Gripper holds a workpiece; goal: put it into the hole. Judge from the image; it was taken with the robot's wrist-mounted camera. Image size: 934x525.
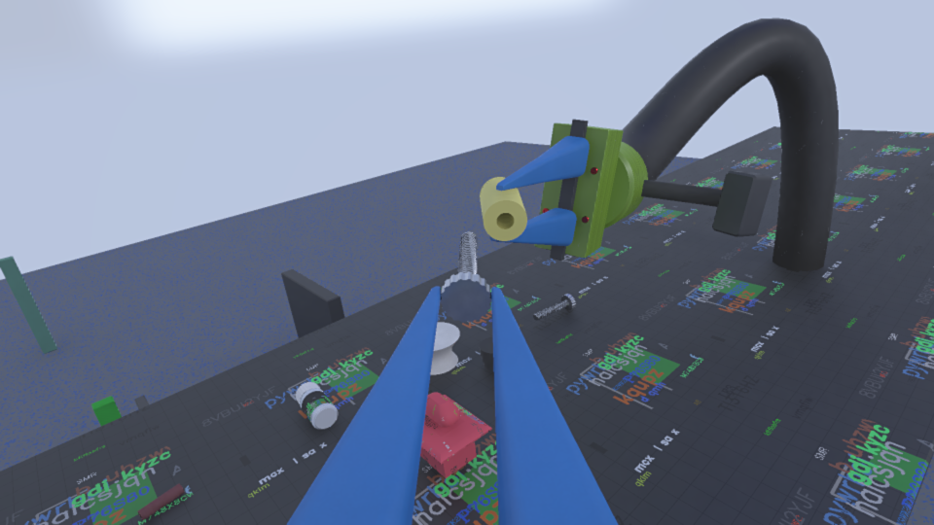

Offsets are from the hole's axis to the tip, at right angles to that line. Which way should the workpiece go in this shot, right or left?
It should go right.
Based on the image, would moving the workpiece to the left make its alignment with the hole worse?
Yes
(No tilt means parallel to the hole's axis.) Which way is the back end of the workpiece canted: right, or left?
It's canted left.
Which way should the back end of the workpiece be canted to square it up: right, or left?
It should be canted right.
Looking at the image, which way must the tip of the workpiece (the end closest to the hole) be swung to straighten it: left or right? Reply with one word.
left
